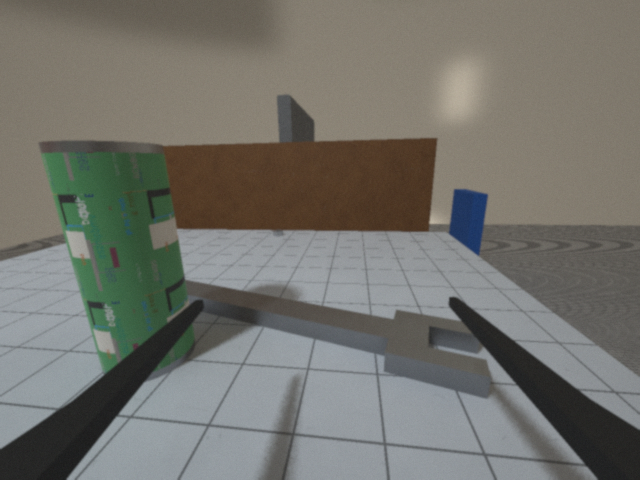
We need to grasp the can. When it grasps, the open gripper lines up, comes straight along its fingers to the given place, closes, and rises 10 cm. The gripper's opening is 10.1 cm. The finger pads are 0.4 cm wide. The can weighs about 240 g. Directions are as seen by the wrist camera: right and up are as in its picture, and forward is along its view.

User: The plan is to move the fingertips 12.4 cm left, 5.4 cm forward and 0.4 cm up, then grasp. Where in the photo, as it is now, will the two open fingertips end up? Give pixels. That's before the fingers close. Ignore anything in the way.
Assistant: (40, 275) and (203, 273)

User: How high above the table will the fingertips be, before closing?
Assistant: 5.9 cm

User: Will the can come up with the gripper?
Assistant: Yes
